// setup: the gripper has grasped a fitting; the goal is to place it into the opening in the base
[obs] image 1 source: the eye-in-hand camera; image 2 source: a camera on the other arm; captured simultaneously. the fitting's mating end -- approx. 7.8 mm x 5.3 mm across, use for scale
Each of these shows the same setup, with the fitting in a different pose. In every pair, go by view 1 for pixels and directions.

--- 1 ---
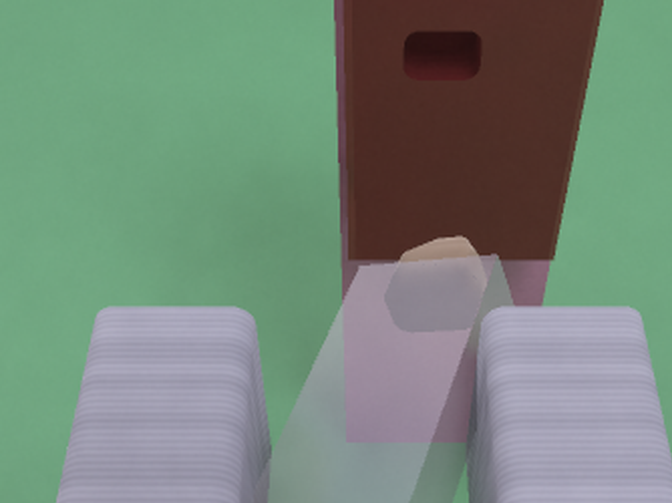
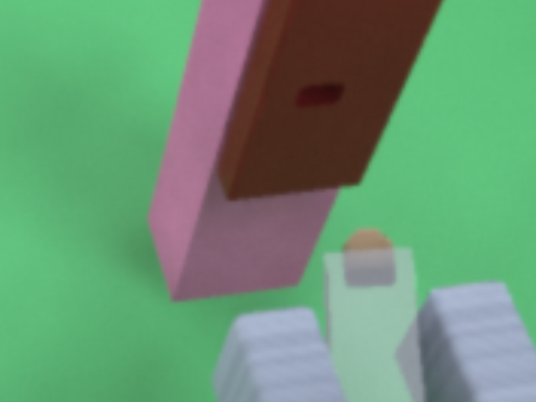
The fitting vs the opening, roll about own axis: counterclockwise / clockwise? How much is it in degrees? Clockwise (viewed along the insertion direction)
counterclockwise, 21°

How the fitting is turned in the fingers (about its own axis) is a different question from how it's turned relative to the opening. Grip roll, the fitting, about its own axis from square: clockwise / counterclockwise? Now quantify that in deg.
counterclockwise, 21°

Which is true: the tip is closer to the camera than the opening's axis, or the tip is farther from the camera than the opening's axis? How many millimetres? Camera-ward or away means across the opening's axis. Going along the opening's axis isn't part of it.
farther, 3 mm

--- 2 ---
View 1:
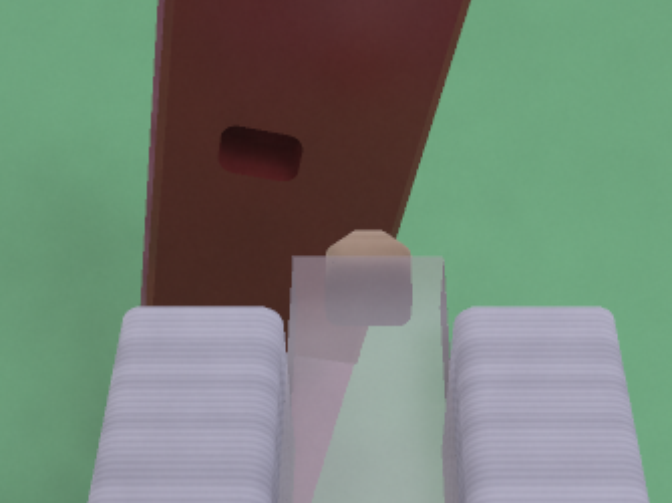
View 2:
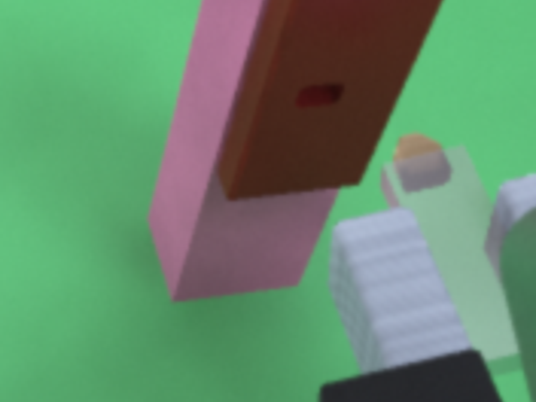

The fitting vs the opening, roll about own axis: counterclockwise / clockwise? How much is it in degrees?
counterclockwise, 12°

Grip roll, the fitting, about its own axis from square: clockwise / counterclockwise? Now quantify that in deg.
0°

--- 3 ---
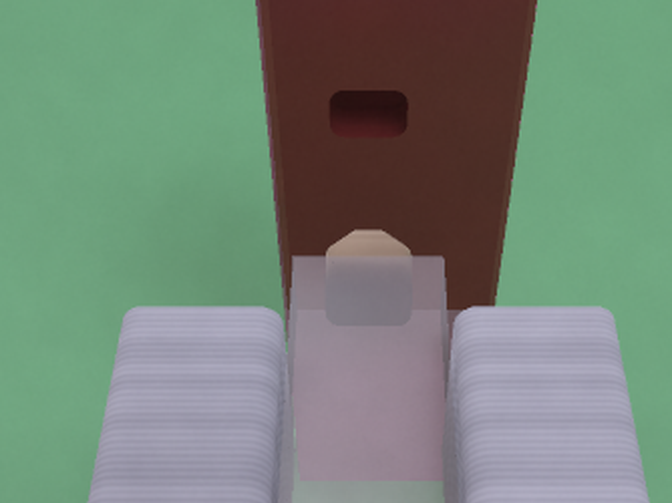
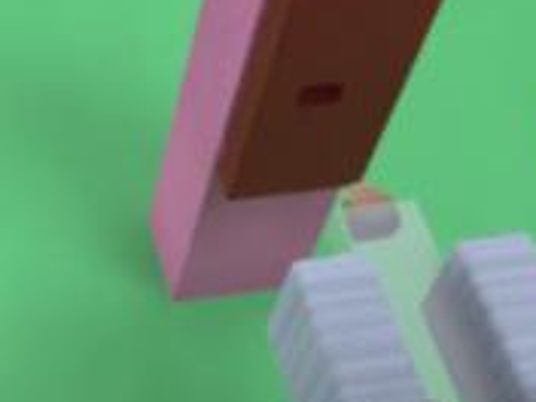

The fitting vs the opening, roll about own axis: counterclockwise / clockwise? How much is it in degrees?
0°

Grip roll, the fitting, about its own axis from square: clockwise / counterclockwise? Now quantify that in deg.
0°

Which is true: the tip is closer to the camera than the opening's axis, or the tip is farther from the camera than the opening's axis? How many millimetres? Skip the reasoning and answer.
0 mm
